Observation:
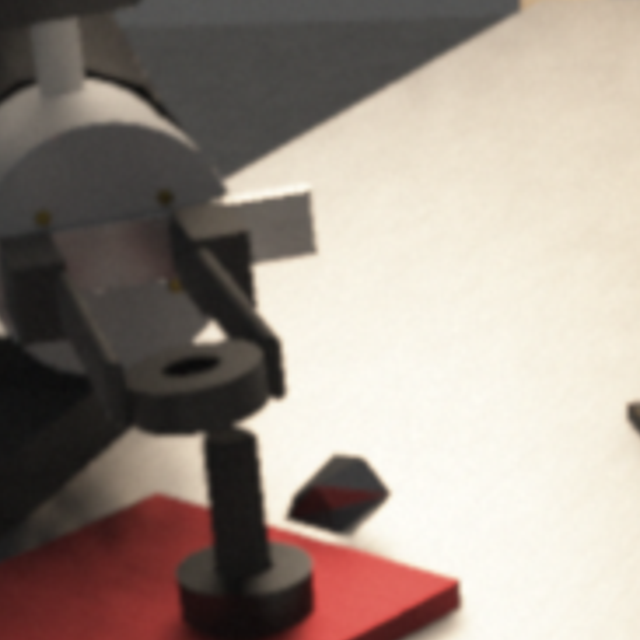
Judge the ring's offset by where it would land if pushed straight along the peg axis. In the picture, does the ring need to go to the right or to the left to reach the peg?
It needs to go to the right.

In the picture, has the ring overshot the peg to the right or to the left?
It has overshot to the left.

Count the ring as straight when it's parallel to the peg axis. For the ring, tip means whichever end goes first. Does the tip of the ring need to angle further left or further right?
Further left

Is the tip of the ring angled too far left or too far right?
Too far right

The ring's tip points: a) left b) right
b
